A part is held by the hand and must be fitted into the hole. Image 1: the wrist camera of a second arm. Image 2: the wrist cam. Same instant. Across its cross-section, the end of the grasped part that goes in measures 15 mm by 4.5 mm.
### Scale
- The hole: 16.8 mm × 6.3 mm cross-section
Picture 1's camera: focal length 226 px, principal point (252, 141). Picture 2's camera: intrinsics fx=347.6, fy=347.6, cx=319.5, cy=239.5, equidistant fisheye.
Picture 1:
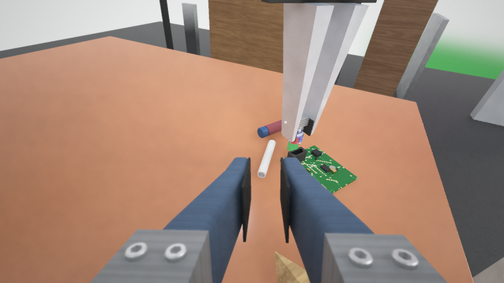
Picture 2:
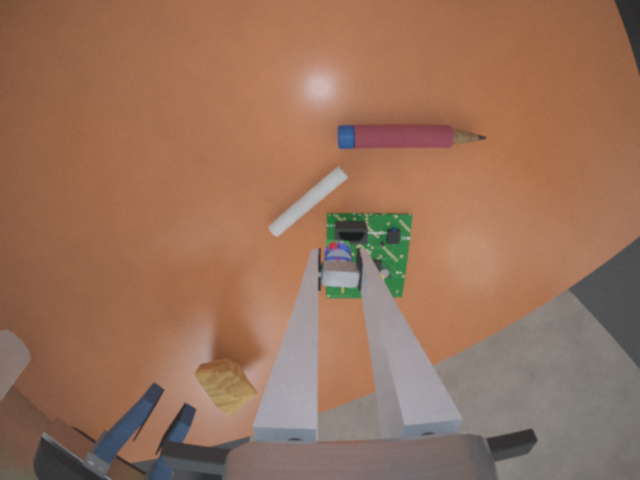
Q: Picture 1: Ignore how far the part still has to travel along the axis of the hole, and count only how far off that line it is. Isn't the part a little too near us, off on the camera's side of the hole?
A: Yes
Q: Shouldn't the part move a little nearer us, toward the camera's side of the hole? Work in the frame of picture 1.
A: No
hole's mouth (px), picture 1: (297, 151)
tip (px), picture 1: (292, 149)
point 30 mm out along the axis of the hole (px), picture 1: (302, 131)
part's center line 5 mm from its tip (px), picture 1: (293, 145)
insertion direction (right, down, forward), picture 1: [-0.06, 0.80, 0.60]
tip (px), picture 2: (336, 243)
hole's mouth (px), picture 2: (351, 236)
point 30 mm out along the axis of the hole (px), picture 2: (355, 258)
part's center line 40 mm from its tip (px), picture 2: (340, 275)
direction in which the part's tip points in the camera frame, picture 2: [0.00, -0.43, 0.90]
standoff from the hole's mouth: 8.5 mm
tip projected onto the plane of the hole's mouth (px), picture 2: (336, 237)
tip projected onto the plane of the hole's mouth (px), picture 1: (291, 154)
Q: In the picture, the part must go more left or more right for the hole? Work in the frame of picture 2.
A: More right
